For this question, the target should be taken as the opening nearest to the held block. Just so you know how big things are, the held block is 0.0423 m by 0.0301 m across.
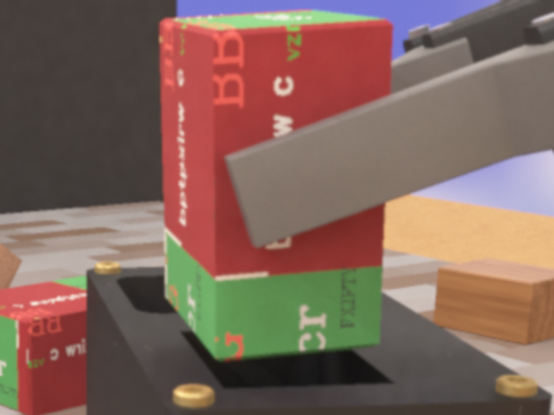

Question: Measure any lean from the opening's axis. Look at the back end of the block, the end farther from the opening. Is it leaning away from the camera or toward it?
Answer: Toward it

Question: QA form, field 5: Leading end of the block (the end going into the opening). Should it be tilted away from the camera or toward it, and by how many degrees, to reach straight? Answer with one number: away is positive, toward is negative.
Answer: -4°

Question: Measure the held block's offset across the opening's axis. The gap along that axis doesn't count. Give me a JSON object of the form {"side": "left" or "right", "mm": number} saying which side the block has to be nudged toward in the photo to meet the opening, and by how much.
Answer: {"side": "right", "mm": 3}

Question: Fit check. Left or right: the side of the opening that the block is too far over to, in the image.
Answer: Left

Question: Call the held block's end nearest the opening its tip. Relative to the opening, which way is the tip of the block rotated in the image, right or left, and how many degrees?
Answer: Right, 2 degrees

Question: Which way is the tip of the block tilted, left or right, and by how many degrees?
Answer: Right, 2 degrees

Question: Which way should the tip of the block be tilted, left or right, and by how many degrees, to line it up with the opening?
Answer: Left, 2 degrees
